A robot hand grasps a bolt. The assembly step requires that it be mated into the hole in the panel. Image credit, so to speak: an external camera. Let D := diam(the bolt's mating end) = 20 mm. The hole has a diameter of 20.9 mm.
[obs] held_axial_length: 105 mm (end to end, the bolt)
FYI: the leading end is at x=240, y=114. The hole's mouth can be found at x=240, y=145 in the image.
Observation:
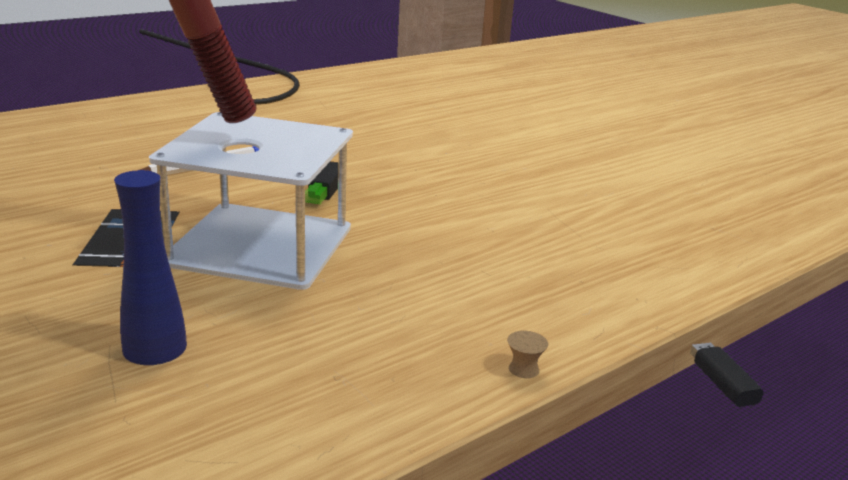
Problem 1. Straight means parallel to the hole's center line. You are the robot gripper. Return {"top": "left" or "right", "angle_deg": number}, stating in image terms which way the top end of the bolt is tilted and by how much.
{"top": "left", "angle_deg": 19.5}
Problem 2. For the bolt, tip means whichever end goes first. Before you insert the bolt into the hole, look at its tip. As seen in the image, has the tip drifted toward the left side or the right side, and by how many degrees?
The right side, 19.5 degrees
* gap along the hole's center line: 16.5 mm
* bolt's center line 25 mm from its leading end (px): x=223, y=75
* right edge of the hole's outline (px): x=259, y=145
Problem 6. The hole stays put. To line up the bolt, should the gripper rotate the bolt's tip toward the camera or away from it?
Rotate the tip 9.1° toward the camera.
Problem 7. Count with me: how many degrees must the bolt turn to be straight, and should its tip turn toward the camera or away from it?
9.1 degrees, toward the camera.
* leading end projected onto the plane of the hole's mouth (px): x=241, y=142
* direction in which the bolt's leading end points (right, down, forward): [0.24, 0.75, 0.62]
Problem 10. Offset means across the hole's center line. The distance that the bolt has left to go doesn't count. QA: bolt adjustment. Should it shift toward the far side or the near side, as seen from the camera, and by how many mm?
Near side, 5.4 mm
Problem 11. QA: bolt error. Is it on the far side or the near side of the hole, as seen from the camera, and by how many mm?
Far side, 5.4 mm
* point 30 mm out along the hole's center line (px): x=238, y=93
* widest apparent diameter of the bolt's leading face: 33 px
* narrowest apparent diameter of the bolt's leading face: 14 px
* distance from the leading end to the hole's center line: 5.5 mm
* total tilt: 21.5 deg
